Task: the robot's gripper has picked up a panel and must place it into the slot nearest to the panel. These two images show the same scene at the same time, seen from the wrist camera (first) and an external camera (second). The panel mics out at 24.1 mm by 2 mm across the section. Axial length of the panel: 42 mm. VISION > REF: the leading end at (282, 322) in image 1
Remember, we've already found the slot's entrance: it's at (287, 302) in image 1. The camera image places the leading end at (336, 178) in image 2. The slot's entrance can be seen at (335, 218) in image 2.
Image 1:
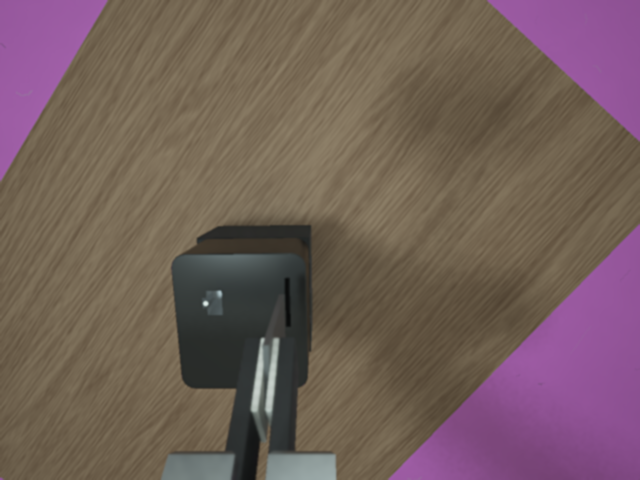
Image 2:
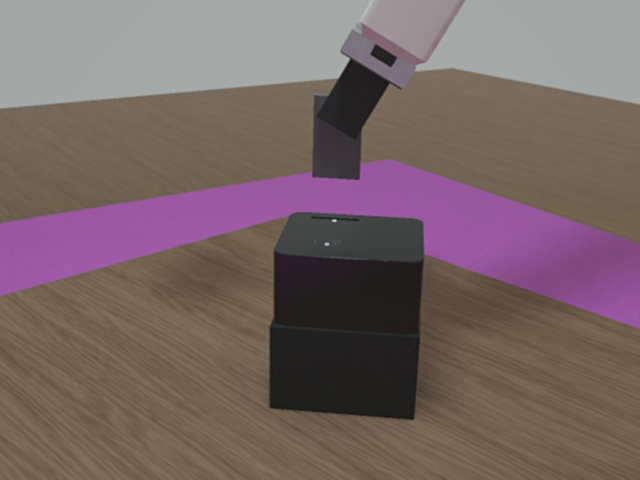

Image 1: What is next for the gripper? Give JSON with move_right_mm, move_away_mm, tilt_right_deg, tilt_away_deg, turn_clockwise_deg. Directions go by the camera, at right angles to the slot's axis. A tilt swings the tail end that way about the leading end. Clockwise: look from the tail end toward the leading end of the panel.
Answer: {"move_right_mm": 0.2, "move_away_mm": 0.1, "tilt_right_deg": 0, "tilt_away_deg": 0, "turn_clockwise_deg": 0}
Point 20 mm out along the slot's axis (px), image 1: (283, 320)
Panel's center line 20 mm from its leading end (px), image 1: (276, 346)
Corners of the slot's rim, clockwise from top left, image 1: (284, 277), (289, 277), (291, 327), (285, 327)
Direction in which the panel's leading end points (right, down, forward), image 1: [0.02, -0.19, 0.98]
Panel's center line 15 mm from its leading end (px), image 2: (336, 149)
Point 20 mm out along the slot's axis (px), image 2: (336, 181)
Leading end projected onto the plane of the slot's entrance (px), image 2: (334, 218)
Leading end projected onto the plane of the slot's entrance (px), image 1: (287, 302)
